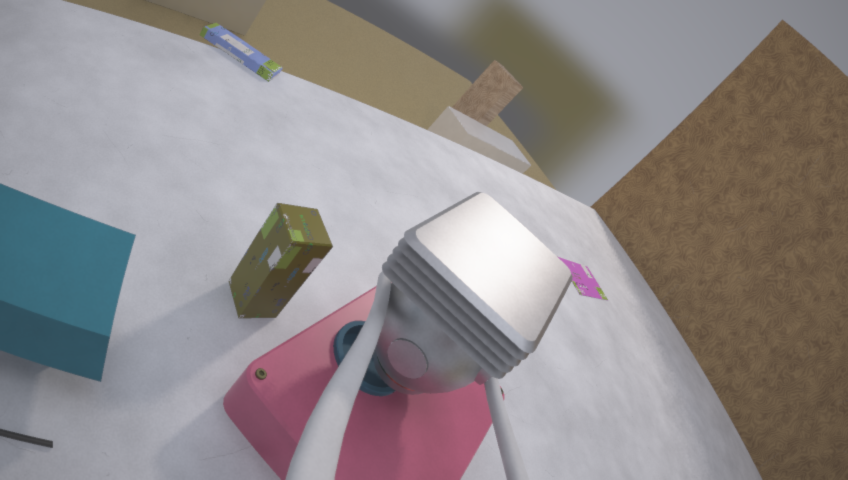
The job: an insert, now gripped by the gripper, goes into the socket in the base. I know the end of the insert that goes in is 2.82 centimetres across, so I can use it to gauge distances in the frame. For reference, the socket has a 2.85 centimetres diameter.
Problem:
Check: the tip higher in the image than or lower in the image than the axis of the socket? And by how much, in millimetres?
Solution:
lower, 10.7 mm

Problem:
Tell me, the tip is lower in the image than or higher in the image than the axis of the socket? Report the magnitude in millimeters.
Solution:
lower, 10.7 mm

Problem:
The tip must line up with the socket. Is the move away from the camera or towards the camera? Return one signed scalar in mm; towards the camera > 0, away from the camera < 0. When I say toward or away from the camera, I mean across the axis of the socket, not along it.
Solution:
+5.5

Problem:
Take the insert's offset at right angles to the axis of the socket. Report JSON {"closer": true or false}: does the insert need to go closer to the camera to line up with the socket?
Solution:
{"closer": true}

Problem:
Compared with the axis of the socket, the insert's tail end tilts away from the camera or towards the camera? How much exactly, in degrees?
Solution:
towards, 6°

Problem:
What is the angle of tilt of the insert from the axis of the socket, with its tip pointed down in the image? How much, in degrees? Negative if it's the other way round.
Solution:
+6
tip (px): (403, 365)
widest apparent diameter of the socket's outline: 71 px
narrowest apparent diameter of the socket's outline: 48 px
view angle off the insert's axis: 43°
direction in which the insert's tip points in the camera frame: [-0.50, 0.68, 0.54]
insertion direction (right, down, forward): [-0.62, 0.63, 0.47]
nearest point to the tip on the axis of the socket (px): (379, 350)
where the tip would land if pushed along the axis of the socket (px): (397, 369)
